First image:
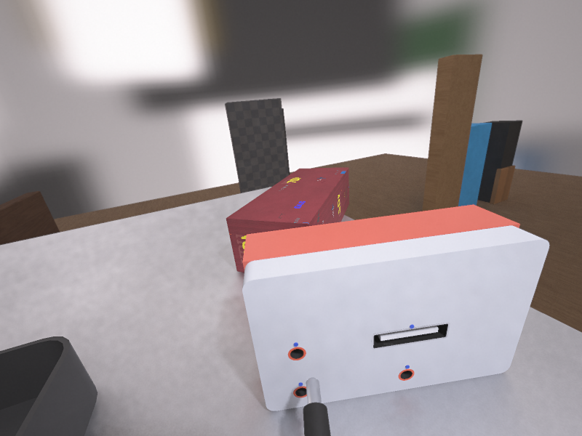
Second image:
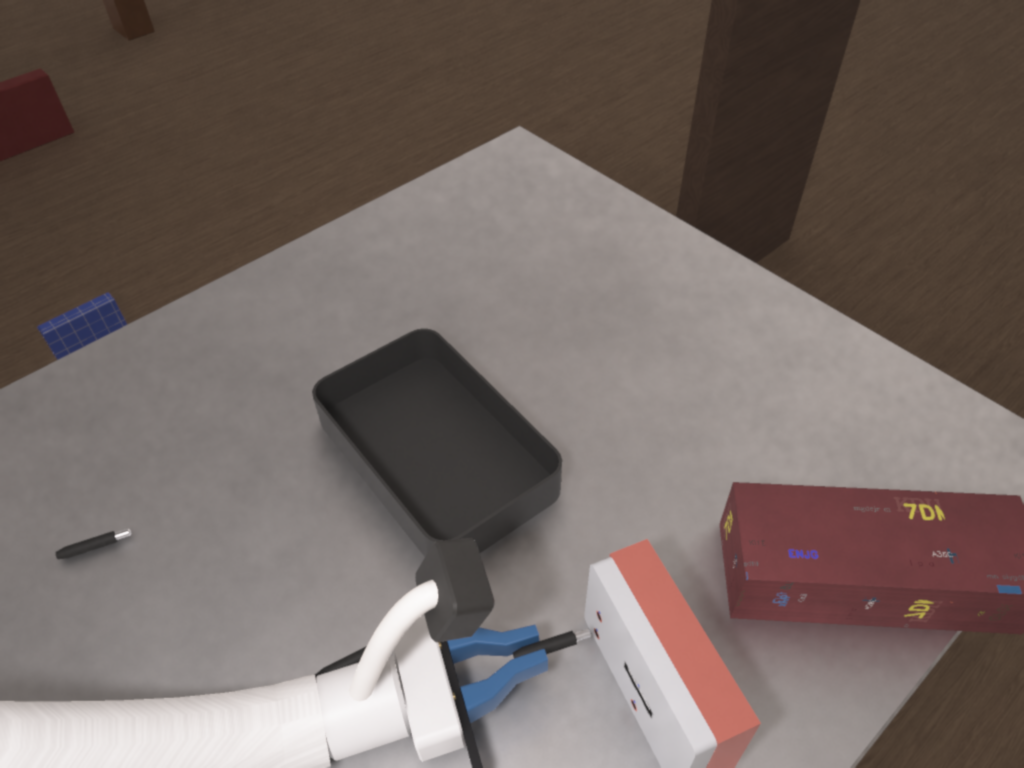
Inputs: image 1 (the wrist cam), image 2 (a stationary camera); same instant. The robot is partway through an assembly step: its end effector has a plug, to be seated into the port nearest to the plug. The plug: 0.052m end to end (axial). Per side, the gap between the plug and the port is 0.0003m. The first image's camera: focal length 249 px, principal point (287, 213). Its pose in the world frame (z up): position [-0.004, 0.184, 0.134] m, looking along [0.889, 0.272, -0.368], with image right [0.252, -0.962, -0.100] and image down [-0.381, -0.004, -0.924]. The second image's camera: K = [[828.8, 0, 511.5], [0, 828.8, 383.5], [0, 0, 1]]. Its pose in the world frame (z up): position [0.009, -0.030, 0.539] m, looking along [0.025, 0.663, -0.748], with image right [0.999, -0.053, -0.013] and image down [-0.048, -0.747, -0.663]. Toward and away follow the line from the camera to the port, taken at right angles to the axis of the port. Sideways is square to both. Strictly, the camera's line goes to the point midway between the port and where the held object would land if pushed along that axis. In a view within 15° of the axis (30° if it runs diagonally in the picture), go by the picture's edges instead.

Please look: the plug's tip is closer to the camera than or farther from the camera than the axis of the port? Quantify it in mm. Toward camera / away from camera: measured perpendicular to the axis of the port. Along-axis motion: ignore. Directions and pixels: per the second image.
farther, 3.9 mm
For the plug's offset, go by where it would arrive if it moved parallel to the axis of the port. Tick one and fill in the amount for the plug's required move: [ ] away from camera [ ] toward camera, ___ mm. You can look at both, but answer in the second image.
Toward camera, 3.9 mm
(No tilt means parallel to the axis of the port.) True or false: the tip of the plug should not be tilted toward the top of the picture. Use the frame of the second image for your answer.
False
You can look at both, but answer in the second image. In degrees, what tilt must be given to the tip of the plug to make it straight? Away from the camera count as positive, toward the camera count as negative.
+3°
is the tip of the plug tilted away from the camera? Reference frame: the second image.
no
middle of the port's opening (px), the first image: (297, 353)
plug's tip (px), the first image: (312, 380)
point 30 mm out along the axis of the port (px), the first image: (308, 434)
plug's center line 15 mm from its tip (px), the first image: (316, 422)
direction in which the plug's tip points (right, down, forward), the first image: [0.00, -0.39, 0.92]
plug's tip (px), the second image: (590, 632)
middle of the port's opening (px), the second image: (599, 616)
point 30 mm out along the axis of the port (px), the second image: (557, 634)
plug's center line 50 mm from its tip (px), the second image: (516, 656)
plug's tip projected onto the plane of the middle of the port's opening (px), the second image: (601, 627)
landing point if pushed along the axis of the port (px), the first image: (308, 362)
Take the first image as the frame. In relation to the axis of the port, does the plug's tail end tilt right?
no
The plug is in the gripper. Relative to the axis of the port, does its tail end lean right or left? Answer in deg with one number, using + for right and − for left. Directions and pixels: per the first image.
-5
